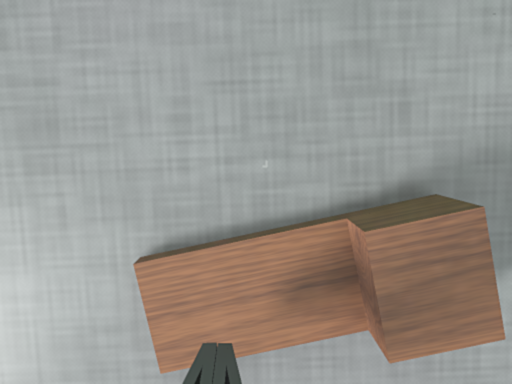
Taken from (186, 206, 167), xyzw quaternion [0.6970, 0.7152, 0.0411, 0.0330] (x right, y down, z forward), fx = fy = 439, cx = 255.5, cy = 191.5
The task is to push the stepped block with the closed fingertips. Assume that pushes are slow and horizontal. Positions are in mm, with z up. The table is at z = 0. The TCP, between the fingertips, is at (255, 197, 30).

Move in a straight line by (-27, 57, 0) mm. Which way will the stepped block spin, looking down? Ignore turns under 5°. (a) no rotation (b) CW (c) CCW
a

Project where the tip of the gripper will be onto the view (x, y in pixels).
(397, 281)

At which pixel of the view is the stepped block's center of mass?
(350, 279)
